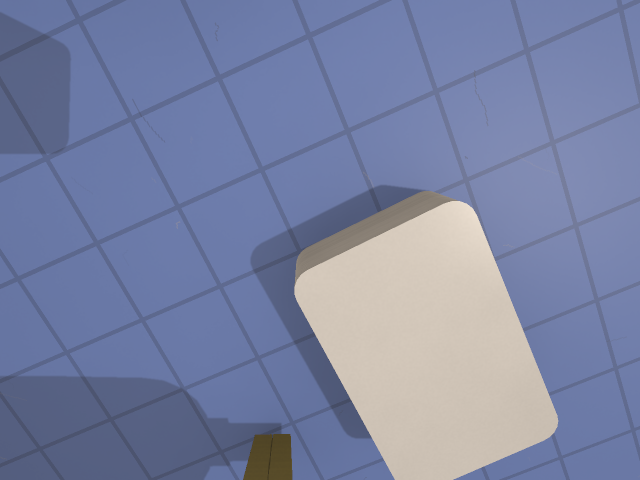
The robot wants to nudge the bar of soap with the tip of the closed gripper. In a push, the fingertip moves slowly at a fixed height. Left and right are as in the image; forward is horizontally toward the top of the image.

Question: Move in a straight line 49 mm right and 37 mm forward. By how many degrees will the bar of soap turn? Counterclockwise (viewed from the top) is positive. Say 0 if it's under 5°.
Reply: 18

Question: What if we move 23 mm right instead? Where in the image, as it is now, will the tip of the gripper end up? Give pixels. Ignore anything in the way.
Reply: (341, 451)
